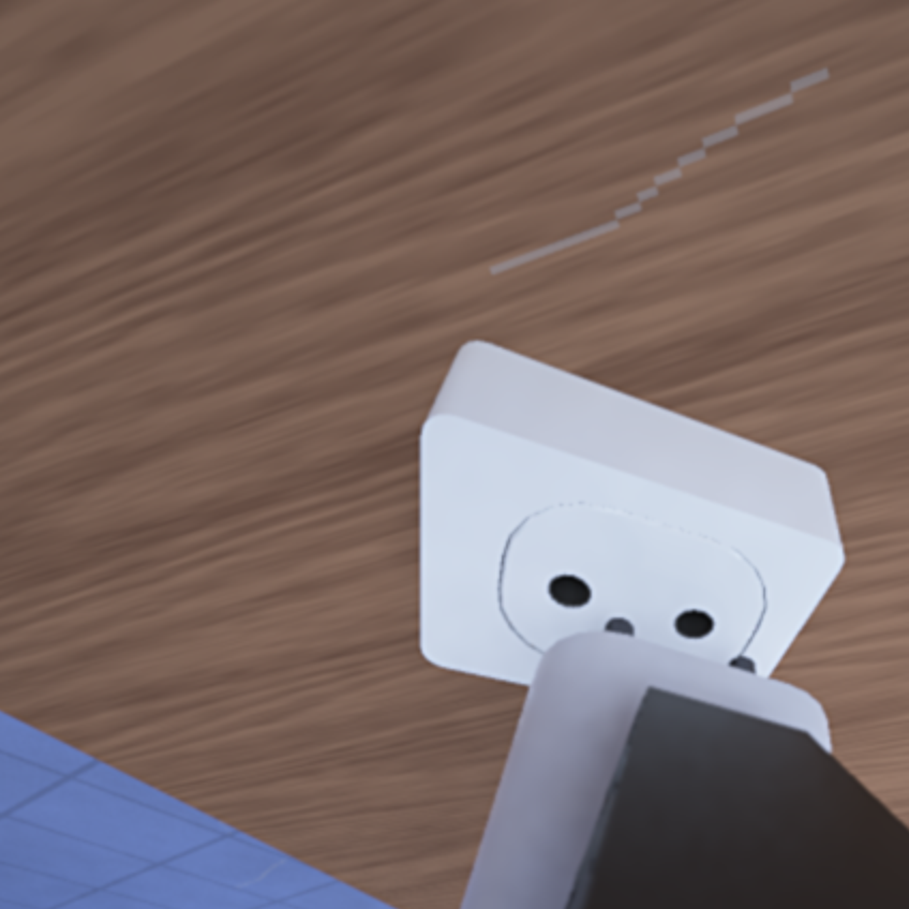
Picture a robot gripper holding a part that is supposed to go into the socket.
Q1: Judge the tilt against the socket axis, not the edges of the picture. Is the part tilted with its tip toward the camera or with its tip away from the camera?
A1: It's tilted 6° with its tip away from the camera.
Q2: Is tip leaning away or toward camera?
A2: away
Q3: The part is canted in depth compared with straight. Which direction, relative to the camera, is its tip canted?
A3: Away from the camera
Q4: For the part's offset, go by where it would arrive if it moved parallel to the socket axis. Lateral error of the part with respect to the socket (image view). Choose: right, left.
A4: Right
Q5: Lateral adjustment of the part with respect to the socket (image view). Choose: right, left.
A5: Left
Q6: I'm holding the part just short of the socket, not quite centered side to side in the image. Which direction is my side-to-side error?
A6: Rightward.
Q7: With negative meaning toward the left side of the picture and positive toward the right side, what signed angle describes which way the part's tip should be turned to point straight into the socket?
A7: -3°
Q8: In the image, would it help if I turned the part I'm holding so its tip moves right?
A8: No
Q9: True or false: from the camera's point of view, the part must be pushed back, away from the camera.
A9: False
